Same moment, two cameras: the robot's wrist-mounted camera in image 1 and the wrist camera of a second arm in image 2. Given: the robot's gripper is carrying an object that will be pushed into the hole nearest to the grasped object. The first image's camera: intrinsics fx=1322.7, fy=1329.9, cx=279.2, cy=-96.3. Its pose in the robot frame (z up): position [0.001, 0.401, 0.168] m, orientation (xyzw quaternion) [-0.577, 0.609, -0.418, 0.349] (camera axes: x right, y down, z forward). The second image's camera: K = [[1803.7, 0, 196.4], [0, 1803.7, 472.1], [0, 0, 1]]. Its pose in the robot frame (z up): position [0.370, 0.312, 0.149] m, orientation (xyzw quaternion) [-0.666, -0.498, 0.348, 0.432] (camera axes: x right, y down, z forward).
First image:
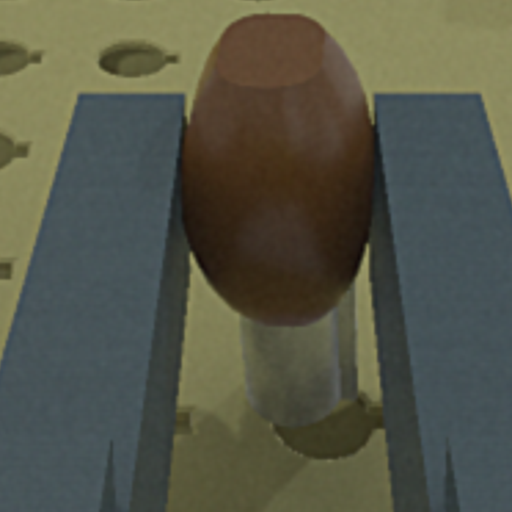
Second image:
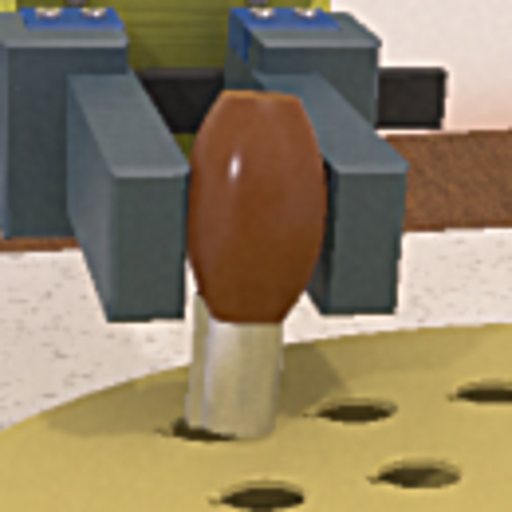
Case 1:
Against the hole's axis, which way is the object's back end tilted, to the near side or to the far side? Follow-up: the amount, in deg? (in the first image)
near side, 5°

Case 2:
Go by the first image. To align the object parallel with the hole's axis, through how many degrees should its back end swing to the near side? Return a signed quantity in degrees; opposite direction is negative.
-5

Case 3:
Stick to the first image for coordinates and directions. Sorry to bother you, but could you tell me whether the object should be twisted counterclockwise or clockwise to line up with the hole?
Counterclockwise

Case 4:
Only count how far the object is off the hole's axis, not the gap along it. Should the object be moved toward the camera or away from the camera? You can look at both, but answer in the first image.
toward the camera

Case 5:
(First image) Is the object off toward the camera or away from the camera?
away from the camera

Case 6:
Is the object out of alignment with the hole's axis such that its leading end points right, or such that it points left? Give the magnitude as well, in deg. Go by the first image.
right, 6°
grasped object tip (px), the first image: x=294, y=388
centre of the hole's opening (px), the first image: x=323, y=416
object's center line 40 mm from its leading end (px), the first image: x=276, y=124
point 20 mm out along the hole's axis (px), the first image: x=335, y=281
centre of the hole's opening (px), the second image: x=211, y=426
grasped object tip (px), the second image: x=237, y=426
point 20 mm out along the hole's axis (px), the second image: x=207, y=302
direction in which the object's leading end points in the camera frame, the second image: [-0.06, 0.96, 0.29]
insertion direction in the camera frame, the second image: [0.03, 0.92, 0.38]
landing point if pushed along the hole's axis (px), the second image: x=237, y=431
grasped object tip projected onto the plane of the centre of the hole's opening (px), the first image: x=294, y=394
